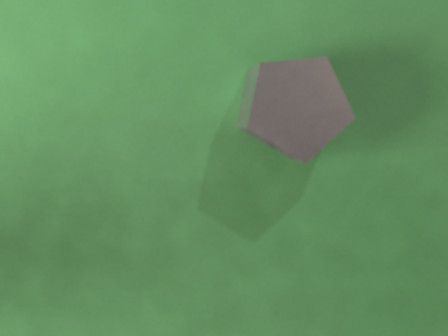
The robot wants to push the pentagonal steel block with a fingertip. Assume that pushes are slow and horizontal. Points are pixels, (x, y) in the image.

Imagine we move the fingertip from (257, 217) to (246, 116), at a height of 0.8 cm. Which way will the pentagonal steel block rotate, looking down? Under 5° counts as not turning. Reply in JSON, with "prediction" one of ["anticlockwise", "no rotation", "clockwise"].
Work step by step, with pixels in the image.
In the image, it goes mostly up.
The center of mass is at (290, 105).
The push's line passes left of the center of mass.
Pushing up, left of the center of mass, turns it clockwise.
Answer: {"prediction": "clockwise"}
